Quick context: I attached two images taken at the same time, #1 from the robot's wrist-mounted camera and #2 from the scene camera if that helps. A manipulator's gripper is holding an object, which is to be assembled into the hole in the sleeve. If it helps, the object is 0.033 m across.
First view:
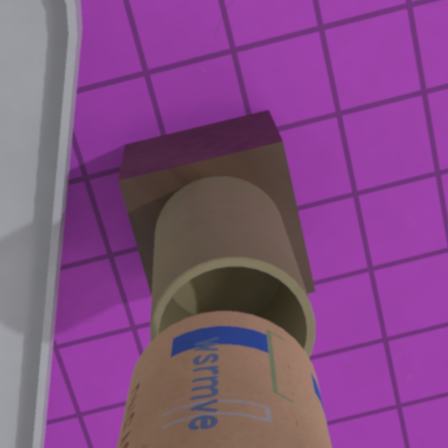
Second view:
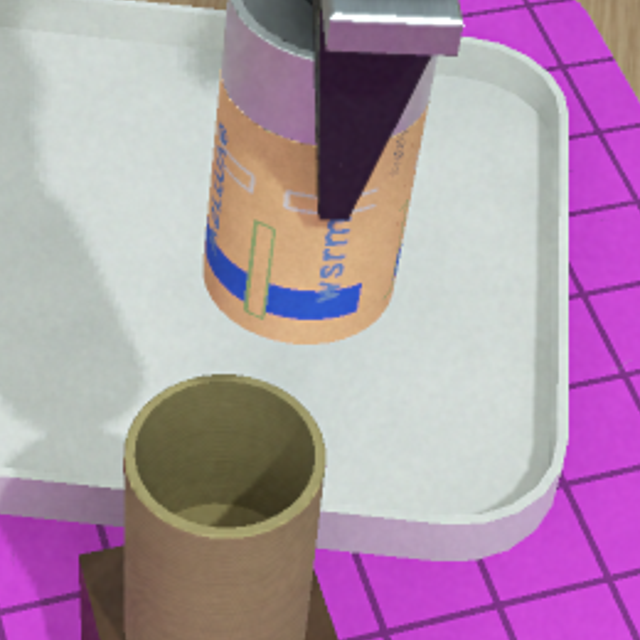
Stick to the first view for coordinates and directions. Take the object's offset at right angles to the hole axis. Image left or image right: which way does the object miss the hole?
Image left

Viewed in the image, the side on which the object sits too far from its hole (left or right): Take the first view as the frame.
Left

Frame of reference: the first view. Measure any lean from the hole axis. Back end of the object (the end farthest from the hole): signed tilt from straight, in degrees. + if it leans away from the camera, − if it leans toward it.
-3°

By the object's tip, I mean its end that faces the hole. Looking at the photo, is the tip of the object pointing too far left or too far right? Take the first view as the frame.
It's pointing too far right.

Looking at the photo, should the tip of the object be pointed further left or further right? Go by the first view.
It should be pointed further left.

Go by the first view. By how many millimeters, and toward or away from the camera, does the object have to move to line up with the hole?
11.6 mm away from the camera.
